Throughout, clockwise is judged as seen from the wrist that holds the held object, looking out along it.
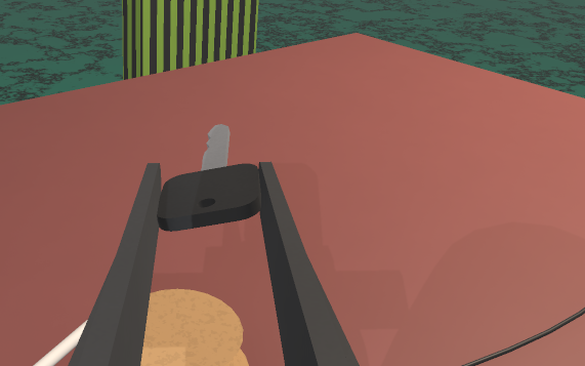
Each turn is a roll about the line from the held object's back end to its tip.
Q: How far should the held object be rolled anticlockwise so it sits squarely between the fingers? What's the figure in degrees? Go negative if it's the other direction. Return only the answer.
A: -12

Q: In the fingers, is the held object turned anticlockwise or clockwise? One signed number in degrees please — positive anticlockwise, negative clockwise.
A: 12
